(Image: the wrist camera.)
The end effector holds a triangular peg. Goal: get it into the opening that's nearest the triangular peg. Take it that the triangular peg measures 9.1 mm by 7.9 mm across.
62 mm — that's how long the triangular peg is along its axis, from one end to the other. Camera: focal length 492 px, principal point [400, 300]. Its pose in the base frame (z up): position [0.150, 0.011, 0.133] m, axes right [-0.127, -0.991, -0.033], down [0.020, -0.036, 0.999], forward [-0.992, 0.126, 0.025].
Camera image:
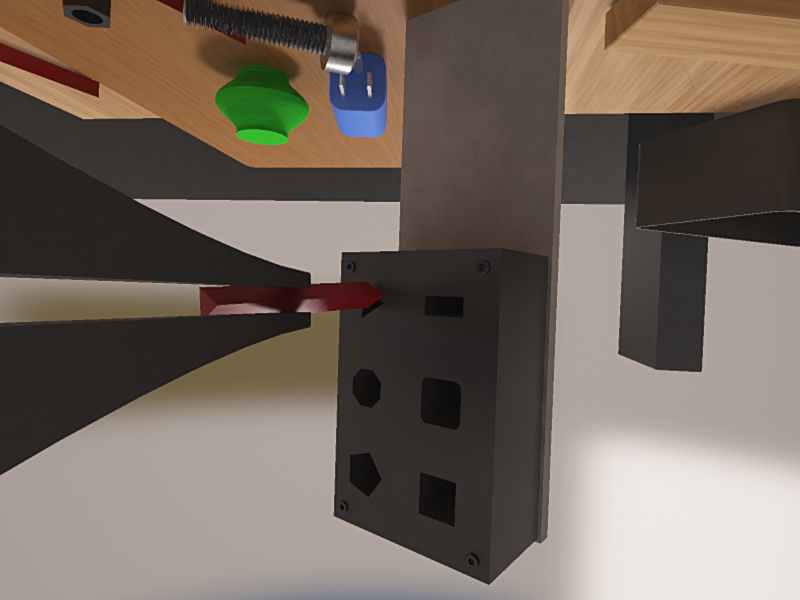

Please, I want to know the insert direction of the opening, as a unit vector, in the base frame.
[-0.86, -0.51, 0.00]
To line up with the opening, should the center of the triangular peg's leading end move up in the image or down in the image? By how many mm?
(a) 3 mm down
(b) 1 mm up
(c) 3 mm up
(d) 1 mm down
a
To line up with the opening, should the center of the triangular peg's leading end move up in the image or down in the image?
Down
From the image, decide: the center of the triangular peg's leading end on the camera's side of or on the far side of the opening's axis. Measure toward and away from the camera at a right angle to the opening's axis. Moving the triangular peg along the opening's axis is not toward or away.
Camera's side
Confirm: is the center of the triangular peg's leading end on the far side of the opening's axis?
No
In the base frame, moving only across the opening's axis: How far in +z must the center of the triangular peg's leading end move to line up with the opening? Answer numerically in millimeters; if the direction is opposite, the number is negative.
+3
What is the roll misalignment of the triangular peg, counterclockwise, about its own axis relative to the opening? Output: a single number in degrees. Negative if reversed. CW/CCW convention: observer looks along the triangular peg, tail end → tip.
+2
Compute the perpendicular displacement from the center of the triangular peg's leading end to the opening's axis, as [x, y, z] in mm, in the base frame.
[-1.8, 3.0, 2.7]
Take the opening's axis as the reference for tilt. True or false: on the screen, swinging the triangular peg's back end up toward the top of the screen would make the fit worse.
False
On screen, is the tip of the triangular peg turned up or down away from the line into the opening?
up
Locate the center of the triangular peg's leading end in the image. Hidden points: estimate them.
[372, 294]
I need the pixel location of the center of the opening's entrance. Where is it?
[368, 302]
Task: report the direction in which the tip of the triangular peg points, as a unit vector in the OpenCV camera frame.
[0.62, -0.05, 0.78]
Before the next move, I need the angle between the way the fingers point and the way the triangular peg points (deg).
18°
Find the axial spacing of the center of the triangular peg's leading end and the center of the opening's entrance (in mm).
2 mm
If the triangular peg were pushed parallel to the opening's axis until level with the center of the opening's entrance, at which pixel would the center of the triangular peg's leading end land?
[376, 294]
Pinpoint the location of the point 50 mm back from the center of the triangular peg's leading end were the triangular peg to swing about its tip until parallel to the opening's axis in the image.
[248, 293]
